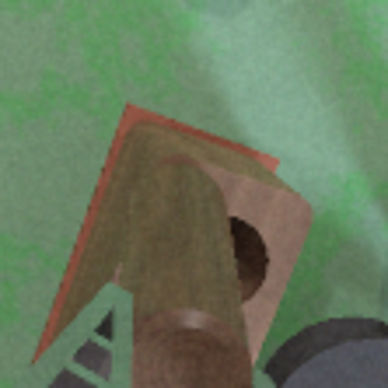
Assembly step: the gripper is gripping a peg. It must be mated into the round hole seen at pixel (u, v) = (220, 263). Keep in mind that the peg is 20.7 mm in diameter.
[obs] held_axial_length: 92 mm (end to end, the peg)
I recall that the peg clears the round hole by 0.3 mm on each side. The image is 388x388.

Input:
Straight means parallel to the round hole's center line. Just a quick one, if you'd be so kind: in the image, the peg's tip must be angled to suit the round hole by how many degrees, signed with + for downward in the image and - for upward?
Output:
+2°
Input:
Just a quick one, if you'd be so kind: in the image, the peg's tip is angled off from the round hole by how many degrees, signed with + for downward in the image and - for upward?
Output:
-2°
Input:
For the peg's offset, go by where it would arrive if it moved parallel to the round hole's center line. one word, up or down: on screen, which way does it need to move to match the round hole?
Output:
down
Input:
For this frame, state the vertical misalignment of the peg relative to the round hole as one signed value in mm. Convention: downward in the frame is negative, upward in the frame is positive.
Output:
+12 mm
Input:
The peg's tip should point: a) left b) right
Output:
a
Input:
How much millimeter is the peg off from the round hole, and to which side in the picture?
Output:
10 mm to the left
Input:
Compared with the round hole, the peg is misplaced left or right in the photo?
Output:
Left
